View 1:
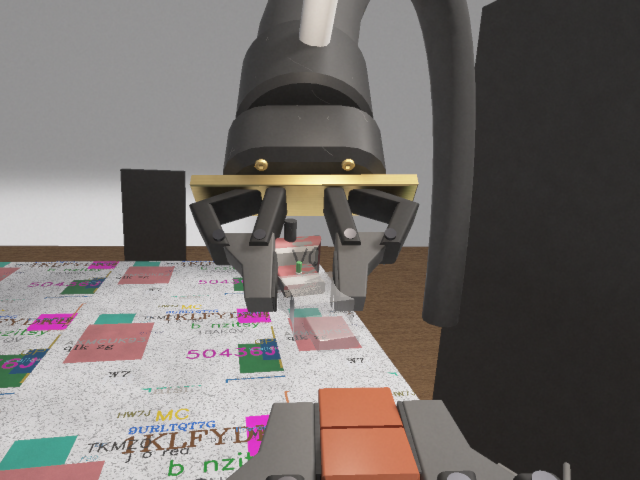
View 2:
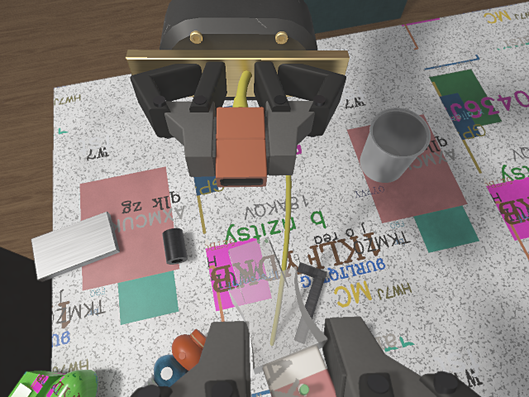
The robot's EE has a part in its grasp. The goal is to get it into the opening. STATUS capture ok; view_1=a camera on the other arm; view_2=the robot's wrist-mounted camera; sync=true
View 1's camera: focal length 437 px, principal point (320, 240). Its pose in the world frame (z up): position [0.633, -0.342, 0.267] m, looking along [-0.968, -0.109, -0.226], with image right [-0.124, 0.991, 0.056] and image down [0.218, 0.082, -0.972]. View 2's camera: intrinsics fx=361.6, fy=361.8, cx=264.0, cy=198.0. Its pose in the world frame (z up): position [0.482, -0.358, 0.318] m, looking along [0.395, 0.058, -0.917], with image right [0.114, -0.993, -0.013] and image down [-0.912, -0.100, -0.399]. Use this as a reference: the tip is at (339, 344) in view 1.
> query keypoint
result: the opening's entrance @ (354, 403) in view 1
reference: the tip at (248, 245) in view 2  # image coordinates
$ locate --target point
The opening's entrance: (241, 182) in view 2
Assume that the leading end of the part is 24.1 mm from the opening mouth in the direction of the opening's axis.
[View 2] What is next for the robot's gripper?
Swing the part's back end 17 deg left and 10 deg away from the camera, pivoting on its tip. Move the part 2 mm left and 4 mm away from the camera. Then guide it straight in.
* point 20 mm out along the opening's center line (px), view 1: (346, 363)
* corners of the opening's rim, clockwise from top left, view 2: (221, 179), (261, 178), (261, 184), (222, 185)
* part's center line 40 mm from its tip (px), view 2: (297, 377)
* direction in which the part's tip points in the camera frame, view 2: [-0.34, -0.80, 0.50]
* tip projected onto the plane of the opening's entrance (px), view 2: (247, 176)
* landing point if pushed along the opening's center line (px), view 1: (346, 388)
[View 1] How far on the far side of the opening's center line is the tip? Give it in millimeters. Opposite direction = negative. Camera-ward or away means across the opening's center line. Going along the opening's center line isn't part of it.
-4
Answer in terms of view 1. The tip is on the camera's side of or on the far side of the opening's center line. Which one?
camera's side
